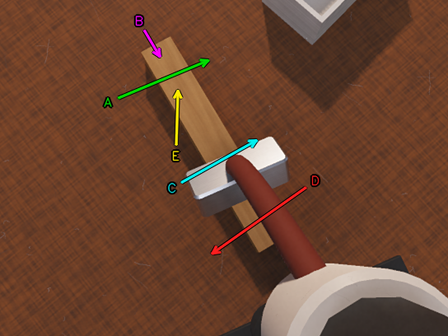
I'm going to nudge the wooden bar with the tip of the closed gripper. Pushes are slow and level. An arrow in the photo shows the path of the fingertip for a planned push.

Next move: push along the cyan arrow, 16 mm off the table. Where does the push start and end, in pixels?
From (182, 182) to (256, 140)

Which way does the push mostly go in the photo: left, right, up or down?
right

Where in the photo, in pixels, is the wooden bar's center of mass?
(213, 143)

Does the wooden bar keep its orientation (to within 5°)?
No
